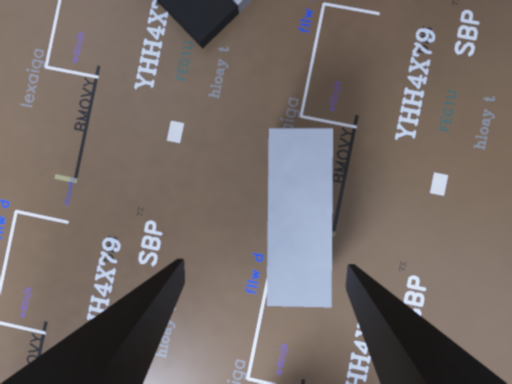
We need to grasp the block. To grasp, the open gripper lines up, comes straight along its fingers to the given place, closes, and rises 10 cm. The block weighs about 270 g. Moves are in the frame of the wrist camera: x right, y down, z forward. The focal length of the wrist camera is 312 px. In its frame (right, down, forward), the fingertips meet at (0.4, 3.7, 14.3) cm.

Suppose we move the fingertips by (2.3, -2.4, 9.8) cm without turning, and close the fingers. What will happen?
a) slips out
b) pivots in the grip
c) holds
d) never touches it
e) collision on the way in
c
